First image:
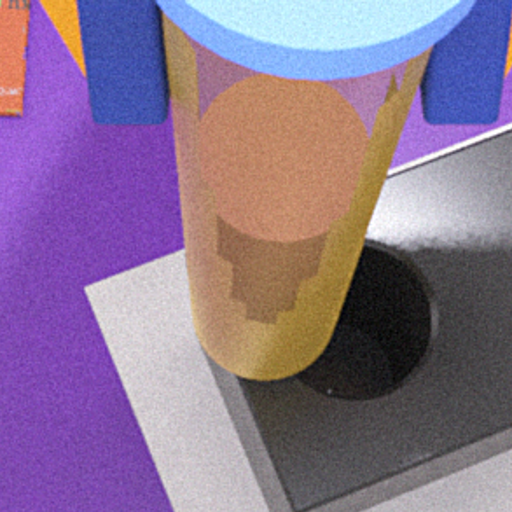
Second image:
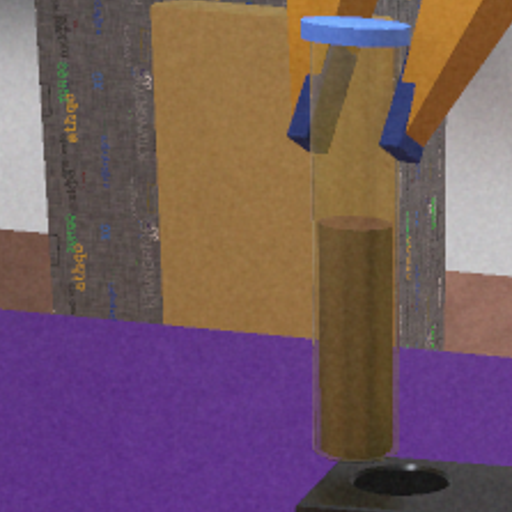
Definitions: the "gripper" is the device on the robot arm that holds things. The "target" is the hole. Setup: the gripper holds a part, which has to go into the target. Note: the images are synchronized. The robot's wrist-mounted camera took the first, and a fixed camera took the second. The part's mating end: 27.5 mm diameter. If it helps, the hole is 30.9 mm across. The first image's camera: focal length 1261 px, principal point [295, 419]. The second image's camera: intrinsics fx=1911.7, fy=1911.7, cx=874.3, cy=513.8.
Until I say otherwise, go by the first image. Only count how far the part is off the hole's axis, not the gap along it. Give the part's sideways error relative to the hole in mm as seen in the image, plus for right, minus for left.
-17.5 mm

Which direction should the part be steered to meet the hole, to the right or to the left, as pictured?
It should be steered to the right.

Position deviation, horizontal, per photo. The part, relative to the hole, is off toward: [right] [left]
Left

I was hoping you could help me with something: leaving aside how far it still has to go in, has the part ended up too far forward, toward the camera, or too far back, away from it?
forward

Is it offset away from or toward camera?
Toward

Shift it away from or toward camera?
Away
